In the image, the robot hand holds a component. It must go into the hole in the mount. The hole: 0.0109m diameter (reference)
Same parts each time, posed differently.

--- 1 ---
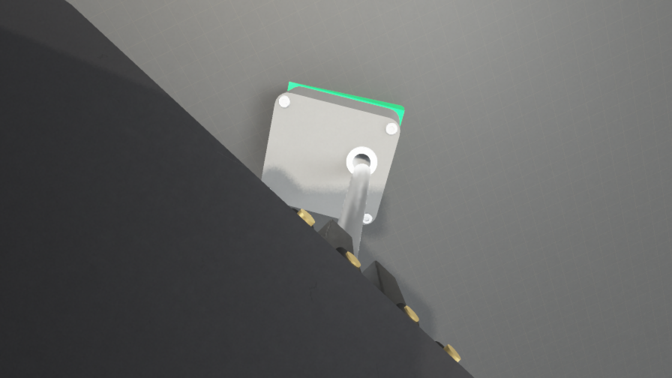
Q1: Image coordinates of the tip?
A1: [362, 172]

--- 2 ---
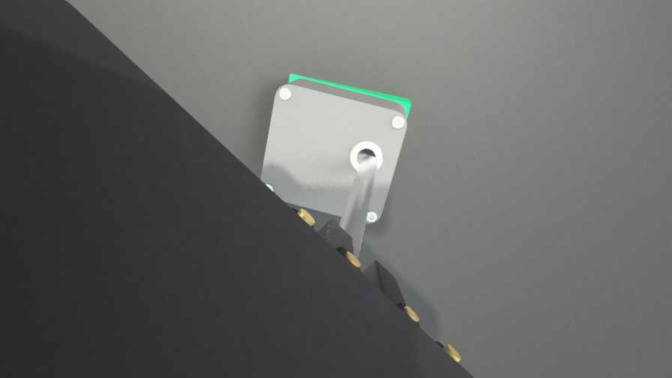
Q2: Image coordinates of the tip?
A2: [369, 164]

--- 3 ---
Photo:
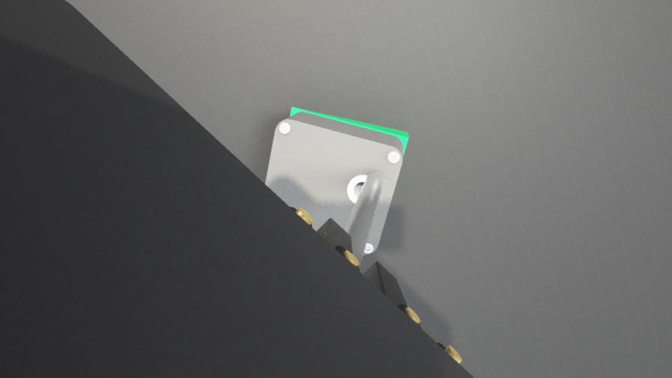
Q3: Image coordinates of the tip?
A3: [376, 178]

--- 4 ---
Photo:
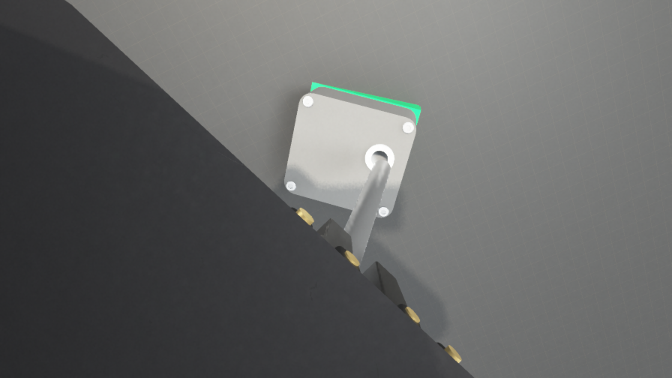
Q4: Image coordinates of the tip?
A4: [381, 168]

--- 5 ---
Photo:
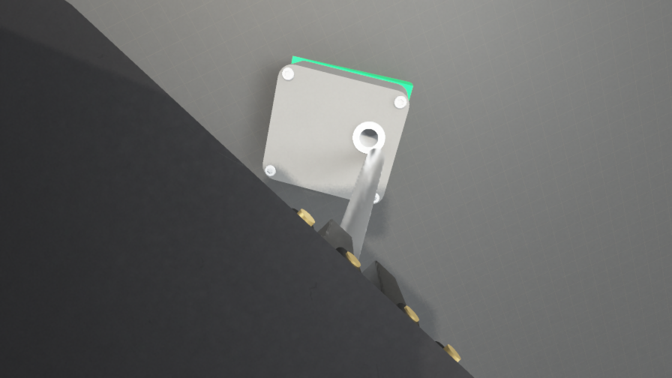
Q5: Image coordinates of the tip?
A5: [376, 156]

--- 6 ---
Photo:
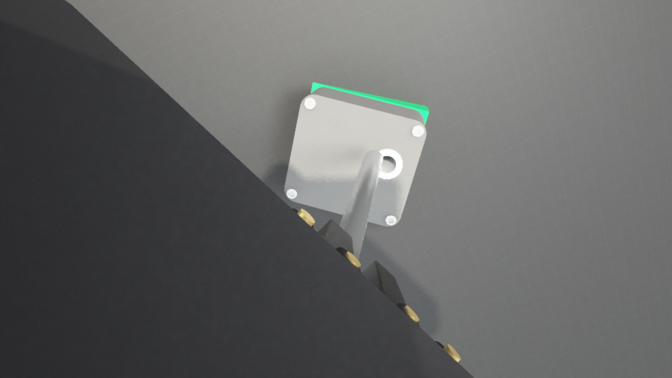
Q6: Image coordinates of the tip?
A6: [374, 158]

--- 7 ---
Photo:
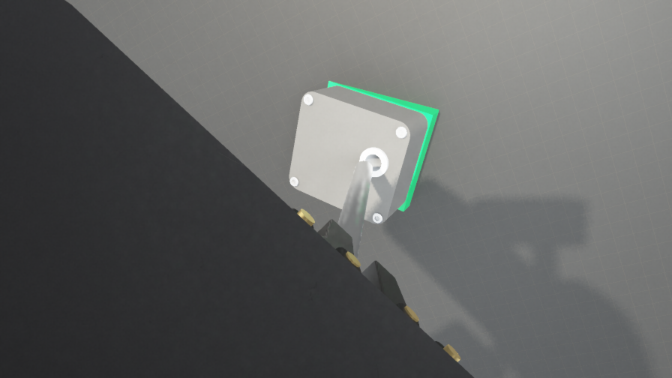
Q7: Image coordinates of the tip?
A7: [363, 169]

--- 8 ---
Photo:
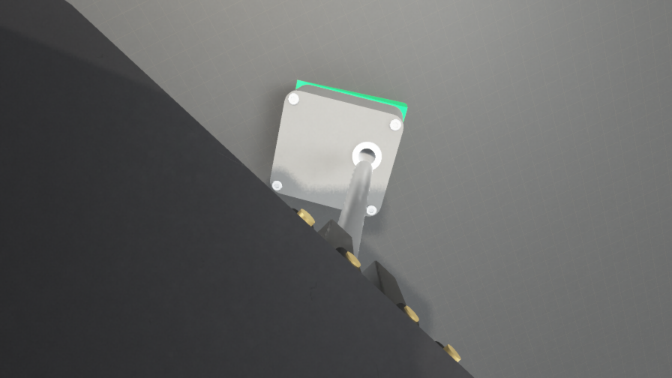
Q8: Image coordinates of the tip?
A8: [363, 169]
